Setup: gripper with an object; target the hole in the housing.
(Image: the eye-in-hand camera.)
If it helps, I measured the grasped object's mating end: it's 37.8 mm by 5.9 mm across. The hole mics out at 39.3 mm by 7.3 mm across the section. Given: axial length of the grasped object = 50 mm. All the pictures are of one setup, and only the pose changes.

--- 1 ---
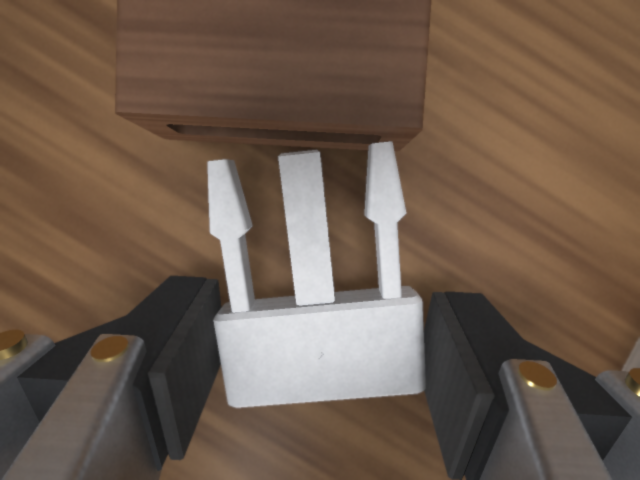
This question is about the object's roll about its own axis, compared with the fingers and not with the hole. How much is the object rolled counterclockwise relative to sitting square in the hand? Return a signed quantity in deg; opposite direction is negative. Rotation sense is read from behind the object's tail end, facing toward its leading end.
-0.6

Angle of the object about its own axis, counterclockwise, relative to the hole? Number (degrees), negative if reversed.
0.9

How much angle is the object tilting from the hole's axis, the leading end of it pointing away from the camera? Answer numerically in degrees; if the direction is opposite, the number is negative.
-7.0

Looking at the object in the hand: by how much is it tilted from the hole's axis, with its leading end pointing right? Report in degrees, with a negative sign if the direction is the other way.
-9.7

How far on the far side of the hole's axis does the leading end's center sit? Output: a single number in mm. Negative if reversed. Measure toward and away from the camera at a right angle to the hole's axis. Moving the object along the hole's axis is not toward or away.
-1
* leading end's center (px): (299, 152)
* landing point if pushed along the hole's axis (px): (300, 135)

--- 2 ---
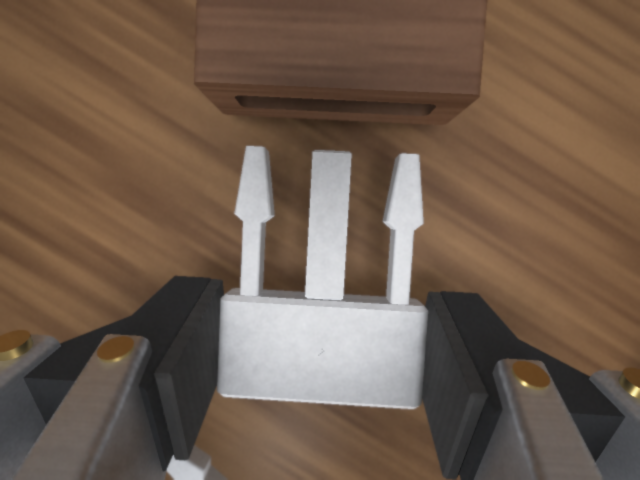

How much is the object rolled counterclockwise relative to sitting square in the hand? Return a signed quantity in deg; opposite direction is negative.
0.0

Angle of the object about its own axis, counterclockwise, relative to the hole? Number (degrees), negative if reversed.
0.0

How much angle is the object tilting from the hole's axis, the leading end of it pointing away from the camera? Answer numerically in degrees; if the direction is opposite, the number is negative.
0.0

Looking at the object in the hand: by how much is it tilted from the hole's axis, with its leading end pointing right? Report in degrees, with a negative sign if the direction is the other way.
0.0

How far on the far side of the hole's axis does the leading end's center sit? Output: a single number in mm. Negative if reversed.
0
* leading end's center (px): (332, 153)
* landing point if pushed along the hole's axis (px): (334, 106)

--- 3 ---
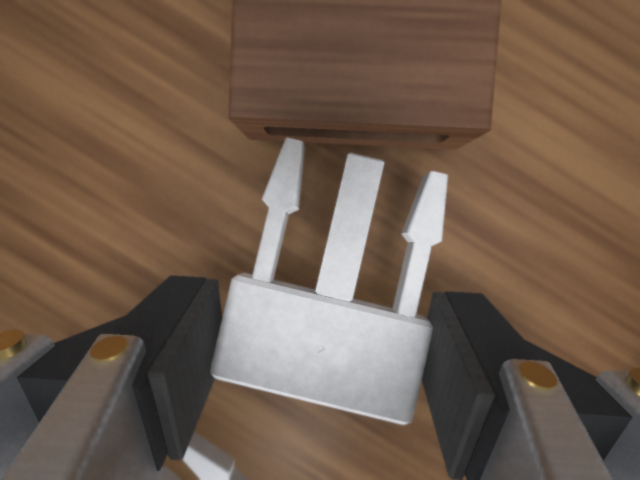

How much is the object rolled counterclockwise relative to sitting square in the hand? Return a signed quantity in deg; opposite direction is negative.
-0.4

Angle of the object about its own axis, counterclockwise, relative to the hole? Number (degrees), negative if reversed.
0.0

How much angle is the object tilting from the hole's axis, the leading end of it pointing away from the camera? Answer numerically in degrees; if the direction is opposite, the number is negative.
5.7

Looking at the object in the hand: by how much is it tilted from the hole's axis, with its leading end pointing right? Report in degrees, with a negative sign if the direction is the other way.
9.7

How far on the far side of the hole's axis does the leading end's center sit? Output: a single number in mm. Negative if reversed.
-2
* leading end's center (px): (364, 159)
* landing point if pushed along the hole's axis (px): (366, 132)

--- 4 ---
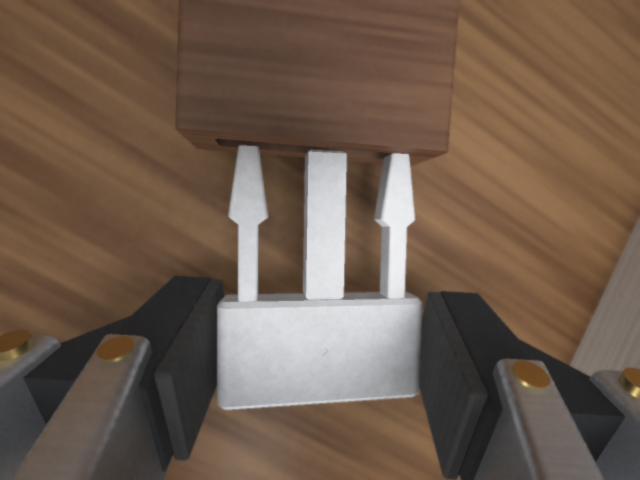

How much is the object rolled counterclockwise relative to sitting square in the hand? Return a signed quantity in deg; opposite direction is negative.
-10.5

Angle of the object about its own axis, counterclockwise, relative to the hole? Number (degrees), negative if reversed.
-1.3

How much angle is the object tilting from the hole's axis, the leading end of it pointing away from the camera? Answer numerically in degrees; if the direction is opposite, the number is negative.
0.3

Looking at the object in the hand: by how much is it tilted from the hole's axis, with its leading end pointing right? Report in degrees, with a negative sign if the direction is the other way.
-2.1

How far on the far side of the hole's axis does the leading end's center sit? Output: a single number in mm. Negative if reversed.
-2
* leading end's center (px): (325, 152)
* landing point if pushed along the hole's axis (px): (325, 149)

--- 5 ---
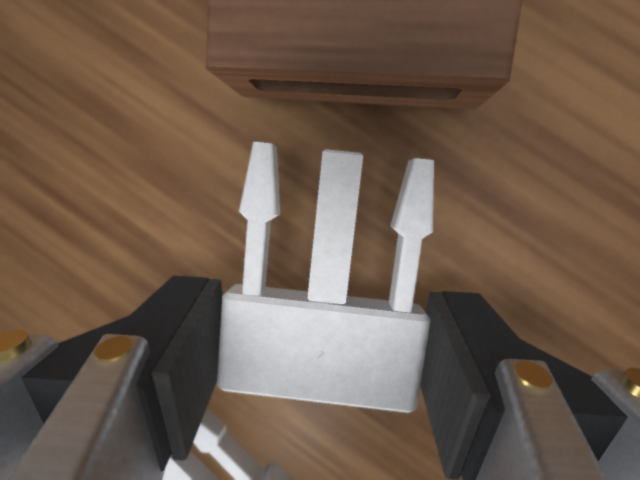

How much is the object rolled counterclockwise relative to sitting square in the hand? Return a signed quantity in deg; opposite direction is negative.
0.4

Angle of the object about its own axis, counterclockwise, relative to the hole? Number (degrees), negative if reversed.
-6.7

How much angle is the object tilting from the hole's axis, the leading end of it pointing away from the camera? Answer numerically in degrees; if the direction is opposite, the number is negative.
-0.1

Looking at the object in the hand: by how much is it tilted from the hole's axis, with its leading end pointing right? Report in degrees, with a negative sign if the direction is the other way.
0.9

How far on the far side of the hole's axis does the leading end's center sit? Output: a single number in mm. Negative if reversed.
0
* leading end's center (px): (342, 152)
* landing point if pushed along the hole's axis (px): (348, 88)

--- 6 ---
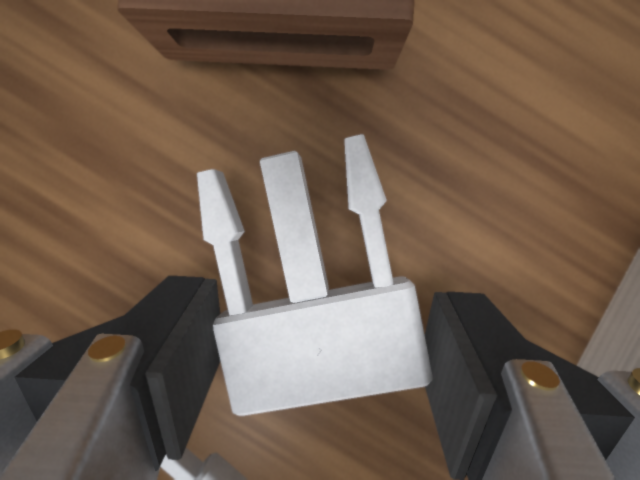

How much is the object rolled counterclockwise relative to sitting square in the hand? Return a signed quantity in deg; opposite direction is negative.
3.3

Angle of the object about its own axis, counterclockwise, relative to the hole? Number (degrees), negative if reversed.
3.3

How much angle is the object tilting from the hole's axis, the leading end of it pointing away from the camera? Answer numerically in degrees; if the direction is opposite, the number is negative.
2.4

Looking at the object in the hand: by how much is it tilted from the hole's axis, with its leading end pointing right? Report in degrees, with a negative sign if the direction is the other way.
-14.8

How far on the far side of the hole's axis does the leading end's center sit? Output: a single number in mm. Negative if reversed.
1
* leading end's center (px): (280, 156)
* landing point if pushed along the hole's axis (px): (285, 47)
